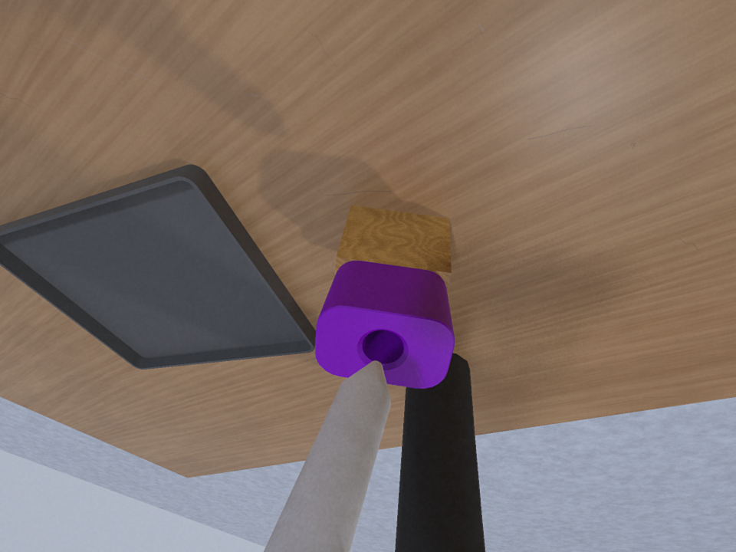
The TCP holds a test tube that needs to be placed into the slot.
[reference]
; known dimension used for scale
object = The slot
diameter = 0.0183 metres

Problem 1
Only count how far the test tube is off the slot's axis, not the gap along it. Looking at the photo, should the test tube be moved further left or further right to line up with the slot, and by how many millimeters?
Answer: Further right, 2 mm

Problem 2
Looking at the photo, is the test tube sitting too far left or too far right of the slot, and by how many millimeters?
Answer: Too far left, 2 mm

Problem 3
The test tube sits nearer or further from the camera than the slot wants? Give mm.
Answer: Nearer, 13 mm.

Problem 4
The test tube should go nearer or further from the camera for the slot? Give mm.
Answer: Further, 13 mm.

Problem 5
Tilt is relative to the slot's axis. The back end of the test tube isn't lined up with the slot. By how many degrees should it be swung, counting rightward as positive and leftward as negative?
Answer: +9°
